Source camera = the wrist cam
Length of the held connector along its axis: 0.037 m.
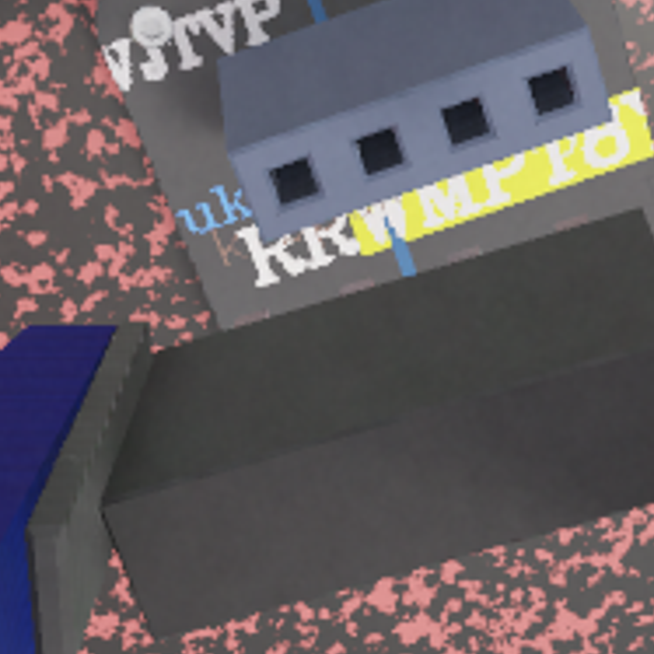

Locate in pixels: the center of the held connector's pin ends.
(414, 281)
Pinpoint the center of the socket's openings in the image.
(423, 138)
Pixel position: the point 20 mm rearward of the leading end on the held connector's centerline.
(414, 380)
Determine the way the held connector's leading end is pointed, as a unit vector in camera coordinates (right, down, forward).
[0.00, -0.37, 0.93]
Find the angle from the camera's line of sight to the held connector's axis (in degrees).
18
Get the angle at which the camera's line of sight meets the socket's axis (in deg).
21
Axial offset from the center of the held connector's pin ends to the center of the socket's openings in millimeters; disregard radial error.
32 mm
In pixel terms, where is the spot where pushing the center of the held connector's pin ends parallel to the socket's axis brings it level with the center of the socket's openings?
(368, 131)
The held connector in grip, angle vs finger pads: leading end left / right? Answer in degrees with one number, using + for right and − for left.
0
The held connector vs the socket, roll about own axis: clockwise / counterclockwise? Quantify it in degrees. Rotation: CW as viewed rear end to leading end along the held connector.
1° clockwise
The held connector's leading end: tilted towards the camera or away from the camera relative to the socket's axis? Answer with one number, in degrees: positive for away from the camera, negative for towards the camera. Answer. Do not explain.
8
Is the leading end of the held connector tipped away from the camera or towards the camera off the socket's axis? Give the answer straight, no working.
Away
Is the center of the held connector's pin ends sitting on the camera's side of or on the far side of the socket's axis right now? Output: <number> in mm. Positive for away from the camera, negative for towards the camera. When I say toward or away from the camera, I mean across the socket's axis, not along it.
-2
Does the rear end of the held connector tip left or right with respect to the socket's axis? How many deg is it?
5° left
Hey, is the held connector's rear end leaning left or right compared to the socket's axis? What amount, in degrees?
5° left
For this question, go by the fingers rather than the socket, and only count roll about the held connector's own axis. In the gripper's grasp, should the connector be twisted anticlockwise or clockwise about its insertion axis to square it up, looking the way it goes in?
Clockwise
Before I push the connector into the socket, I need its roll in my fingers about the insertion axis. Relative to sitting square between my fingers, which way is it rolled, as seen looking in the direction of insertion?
Counterclockwise
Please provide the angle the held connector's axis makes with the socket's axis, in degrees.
10
